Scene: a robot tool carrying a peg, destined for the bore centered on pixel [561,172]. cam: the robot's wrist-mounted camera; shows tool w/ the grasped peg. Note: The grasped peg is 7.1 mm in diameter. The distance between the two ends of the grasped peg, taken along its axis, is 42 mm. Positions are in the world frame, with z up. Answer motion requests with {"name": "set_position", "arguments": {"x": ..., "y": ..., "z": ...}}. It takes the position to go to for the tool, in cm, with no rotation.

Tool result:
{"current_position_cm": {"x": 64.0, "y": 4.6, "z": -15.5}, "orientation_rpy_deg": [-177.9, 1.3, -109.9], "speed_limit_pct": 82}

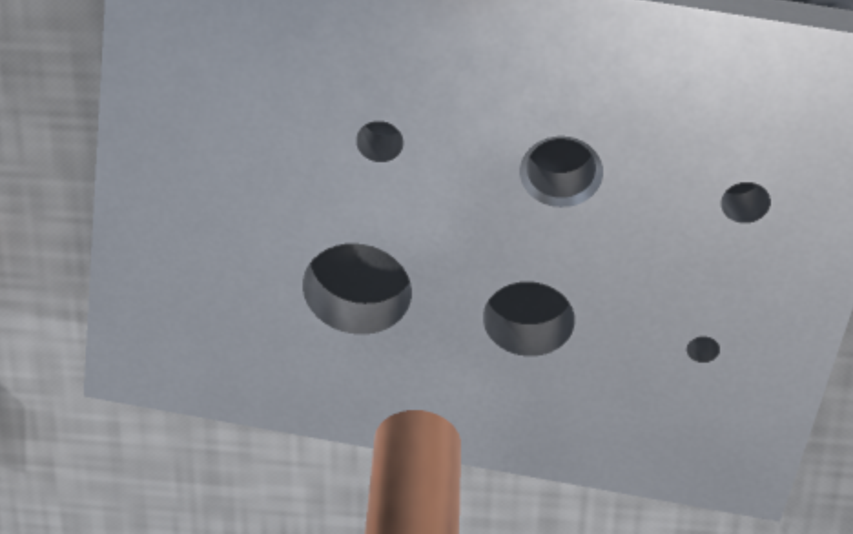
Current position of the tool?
{"x": 64.0, "y": 4.6, "z": -15.5}
